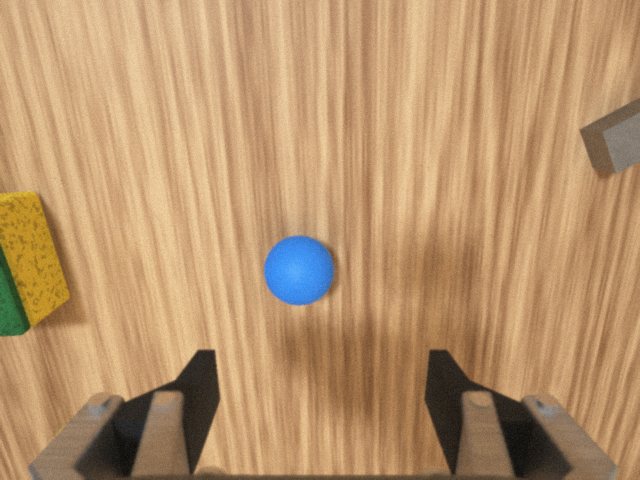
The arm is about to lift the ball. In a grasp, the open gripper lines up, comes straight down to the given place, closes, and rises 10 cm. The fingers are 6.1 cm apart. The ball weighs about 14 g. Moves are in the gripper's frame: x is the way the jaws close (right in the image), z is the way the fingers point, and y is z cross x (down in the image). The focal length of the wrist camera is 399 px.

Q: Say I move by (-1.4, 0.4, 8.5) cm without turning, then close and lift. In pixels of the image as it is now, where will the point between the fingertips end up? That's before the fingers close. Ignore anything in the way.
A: (293, 271)

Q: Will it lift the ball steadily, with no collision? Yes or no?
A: Yes
